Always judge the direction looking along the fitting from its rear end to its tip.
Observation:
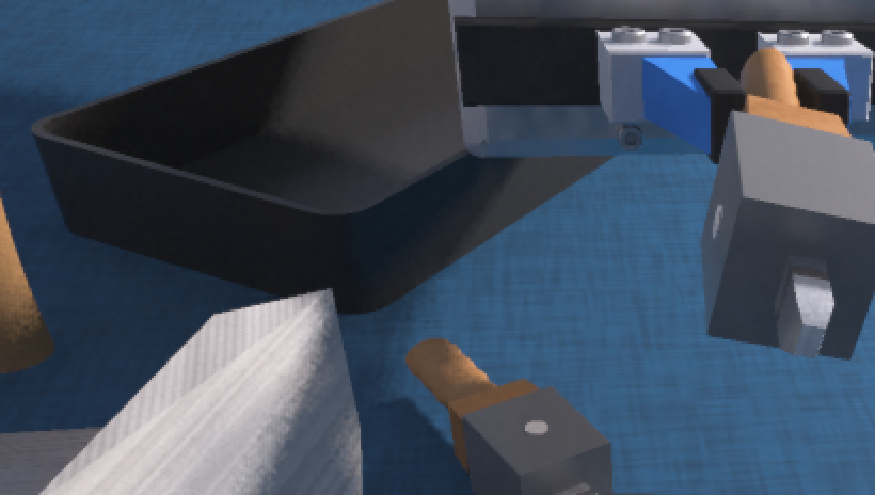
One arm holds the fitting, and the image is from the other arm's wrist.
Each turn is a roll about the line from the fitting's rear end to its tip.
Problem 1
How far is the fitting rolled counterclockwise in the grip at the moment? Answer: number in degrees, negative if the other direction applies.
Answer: +10
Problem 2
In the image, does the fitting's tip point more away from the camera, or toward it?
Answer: Toward
